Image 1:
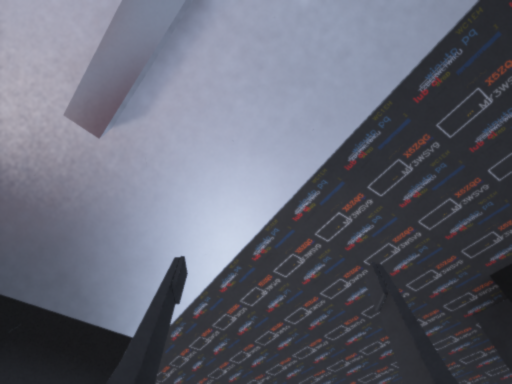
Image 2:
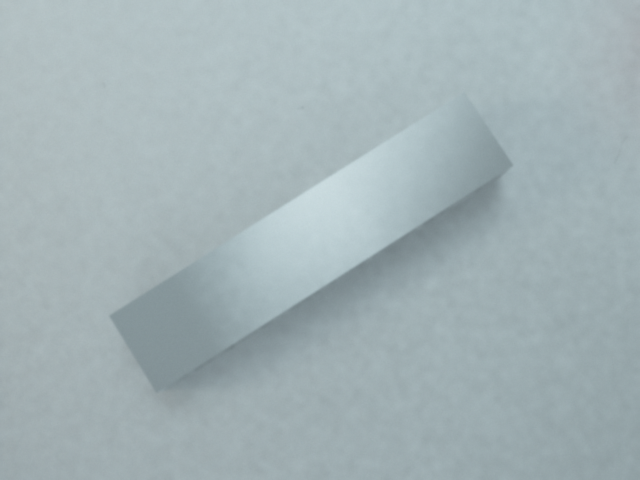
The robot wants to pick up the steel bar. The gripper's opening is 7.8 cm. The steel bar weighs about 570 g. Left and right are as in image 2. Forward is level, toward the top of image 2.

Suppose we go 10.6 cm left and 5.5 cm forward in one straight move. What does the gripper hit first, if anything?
Nothing
